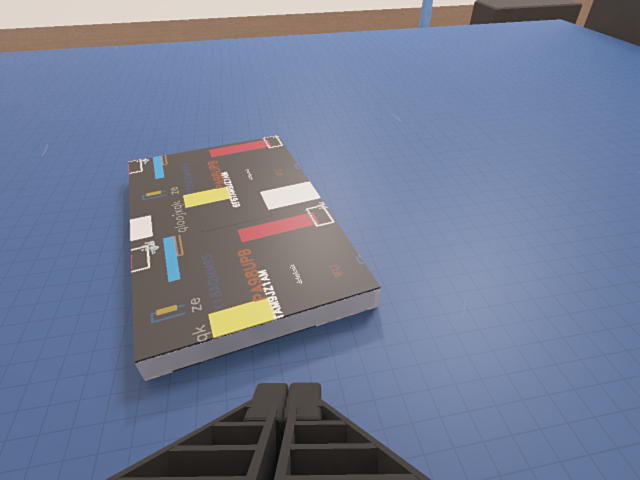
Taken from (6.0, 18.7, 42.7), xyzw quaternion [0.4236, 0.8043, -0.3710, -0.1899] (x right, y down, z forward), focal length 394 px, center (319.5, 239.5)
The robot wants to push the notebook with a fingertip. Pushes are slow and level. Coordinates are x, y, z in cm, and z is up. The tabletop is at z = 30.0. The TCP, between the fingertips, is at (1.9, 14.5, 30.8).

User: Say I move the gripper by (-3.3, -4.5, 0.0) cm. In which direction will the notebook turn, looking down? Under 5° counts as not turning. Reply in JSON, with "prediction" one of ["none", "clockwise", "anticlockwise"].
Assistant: {"prediction": "none"}

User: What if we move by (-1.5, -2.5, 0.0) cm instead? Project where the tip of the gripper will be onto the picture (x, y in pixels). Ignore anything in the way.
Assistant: (259, 338)

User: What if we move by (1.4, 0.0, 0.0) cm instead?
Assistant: (259, 450)

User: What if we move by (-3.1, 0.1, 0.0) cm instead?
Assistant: (344, 342)
